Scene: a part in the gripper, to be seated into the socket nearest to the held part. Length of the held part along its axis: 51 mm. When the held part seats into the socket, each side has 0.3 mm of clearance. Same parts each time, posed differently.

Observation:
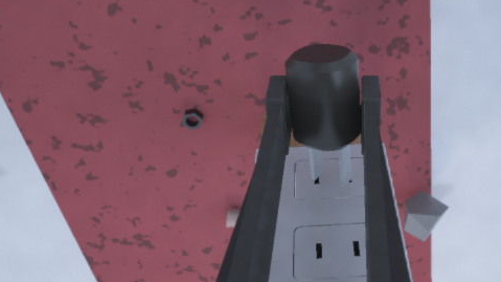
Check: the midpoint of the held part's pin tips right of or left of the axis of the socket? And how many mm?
0.3 mm left
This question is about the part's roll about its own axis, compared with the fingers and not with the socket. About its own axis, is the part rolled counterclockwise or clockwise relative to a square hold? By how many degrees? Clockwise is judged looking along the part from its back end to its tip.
27° clockwise
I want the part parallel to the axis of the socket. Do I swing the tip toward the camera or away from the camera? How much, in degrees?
8° away
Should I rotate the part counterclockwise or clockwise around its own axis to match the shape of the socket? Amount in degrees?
31° counterclockwise
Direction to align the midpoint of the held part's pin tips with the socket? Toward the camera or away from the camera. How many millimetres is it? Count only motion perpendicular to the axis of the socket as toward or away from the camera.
4.8 mm away
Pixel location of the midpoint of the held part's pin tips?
[331, 179]
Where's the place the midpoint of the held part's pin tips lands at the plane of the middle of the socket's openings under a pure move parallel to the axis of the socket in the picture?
[332, 185]
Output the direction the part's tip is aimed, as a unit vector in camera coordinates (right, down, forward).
[0.06, 0.90, 0.44]
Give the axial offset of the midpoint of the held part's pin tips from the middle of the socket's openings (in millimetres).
3.1

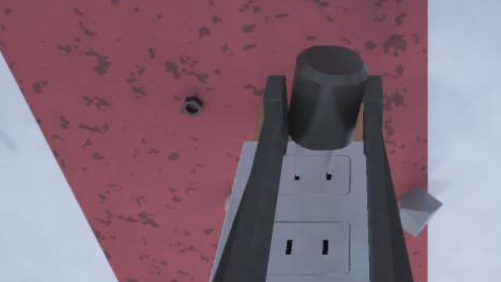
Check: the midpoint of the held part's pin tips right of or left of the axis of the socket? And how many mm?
0.5 mm left
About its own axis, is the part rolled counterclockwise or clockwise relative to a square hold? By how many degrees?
16° counterclockwise
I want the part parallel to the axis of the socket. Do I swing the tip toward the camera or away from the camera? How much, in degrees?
2° toward
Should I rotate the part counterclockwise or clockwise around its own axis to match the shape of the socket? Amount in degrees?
16° clockwise
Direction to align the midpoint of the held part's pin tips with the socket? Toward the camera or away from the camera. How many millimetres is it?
3.2 mm away
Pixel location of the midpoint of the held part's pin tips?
[311, 170]
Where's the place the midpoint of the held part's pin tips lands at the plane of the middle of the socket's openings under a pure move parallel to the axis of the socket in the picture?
[312, 179]
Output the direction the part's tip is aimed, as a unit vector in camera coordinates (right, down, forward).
[-0.19, 0.79, 0.59]
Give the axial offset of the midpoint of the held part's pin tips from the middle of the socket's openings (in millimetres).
5.2

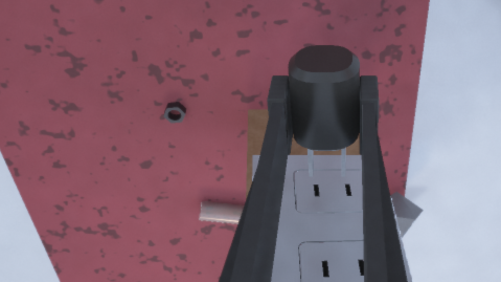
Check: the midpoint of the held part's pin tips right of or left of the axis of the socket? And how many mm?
2.8 mm left
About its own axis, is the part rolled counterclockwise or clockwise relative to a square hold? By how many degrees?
0°
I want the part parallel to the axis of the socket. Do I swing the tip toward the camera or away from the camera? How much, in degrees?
0°
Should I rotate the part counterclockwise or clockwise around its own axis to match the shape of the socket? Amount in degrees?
8° counterclockwise
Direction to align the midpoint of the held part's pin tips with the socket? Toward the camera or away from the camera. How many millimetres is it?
3.1 mm toward
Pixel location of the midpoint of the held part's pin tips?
[327, 171]
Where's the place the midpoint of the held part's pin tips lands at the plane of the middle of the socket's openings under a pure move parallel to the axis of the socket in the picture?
[326, 183]
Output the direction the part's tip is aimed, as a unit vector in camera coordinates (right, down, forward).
[0.00, 0.81, 0.58]
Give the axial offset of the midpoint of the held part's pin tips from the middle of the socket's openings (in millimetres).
6.5

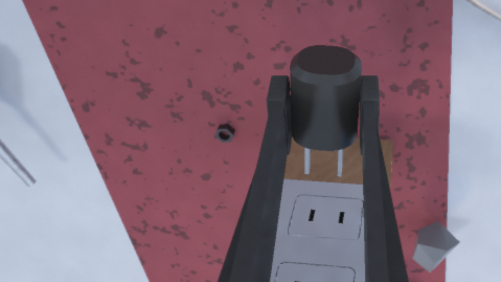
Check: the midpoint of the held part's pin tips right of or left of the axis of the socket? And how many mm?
0.4 mm left
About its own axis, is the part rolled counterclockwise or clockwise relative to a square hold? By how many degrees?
3° clockwise
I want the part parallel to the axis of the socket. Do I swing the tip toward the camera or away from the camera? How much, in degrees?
2° toward
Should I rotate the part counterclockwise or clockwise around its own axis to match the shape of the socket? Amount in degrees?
3° clockwise
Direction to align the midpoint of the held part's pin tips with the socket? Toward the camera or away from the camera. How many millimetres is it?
1.7 mm away
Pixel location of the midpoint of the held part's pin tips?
[323, 170]
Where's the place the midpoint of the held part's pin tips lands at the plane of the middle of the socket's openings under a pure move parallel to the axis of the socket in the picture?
[325, 219]
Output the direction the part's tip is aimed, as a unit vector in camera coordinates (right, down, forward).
[-0.05, 0.79, 0.61]
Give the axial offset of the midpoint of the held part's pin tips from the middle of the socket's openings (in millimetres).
27.7

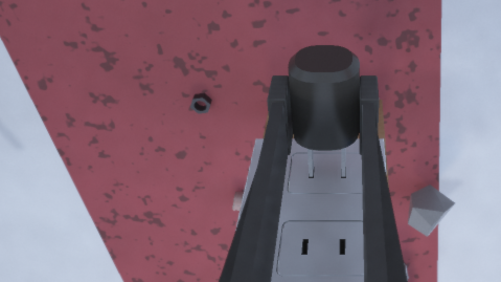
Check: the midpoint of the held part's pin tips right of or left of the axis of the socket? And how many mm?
0.0 mm
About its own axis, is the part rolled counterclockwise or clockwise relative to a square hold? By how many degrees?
0°
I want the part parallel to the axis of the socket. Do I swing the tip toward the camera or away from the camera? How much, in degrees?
0°
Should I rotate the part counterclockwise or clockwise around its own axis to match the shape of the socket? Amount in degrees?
0°
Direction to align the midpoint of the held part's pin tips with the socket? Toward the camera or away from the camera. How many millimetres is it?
0.0 mm
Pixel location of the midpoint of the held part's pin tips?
[327, 171]
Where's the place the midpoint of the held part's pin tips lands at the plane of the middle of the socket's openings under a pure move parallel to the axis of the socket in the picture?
[327, 172]
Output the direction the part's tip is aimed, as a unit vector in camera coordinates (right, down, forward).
[0.00, 0.81, 0.58]
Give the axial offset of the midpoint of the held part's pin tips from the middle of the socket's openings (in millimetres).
0.1

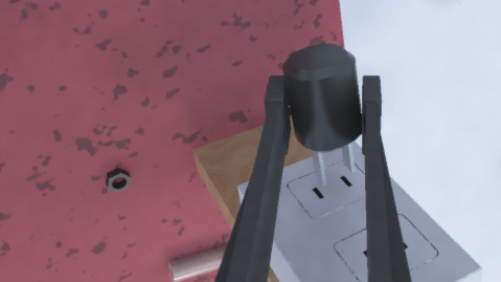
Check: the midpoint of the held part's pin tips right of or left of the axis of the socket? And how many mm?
1.6 mm right
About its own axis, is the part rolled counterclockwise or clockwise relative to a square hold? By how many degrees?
31° counterclockwise
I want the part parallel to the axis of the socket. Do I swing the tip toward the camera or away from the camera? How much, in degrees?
3° away
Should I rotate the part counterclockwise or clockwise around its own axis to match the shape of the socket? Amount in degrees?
0°
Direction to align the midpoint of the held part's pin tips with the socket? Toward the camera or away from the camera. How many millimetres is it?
0.8 mm toward
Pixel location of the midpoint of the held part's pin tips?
[335, 175]
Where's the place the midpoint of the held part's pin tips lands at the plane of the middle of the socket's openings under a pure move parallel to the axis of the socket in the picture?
[336, 185]
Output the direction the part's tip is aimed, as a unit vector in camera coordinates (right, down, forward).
[0.10, 0.85, 0.52]
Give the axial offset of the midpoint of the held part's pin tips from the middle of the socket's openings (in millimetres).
5.5

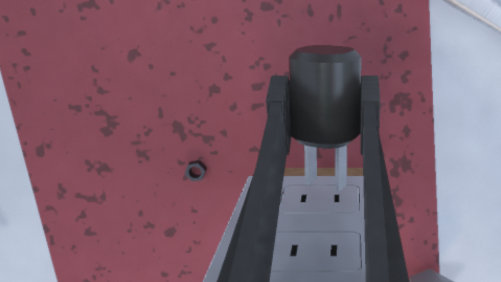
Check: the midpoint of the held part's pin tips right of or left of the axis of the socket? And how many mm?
2.2 mm right
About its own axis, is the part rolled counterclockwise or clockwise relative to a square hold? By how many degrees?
26° clockwise
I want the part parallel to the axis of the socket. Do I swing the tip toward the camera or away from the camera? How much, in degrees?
1° away
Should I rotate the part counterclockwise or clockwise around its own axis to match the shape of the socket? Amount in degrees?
26° counterclockwise
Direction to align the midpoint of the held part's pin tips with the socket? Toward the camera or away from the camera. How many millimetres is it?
2.7 mm away
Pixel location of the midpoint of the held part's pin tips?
[325, 185]
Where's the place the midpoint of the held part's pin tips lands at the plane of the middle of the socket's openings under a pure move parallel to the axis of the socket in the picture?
[325, 201]
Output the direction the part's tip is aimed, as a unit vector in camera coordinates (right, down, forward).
[-0.01, 0.96, 0.27]
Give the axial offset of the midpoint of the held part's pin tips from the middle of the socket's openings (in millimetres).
6.4

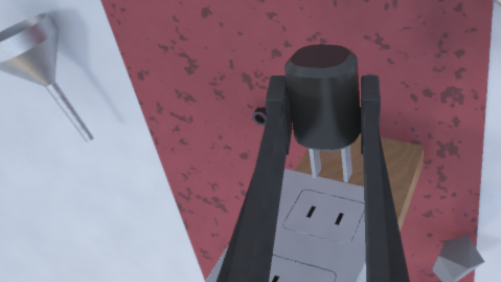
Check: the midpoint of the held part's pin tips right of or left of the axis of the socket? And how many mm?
3.7 mm right
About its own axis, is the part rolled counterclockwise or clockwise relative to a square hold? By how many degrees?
16° clockwise
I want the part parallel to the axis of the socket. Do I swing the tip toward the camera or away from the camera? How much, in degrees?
6° away
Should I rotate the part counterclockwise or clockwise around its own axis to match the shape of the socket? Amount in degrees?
3° clockwise
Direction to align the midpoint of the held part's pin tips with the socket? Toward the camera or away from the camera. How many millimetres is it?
3.3 mm away
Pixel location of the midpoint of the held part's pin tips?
[332, 175]
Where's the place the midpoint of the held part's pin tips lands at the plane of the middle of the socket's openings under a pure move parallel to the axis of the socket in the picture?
[334, 220]
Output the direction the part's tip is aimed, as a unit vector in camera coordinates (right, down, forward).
[0.06, 0.86, 0.51]
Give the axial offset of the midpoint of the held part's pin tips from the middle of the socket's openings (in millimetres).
25.6
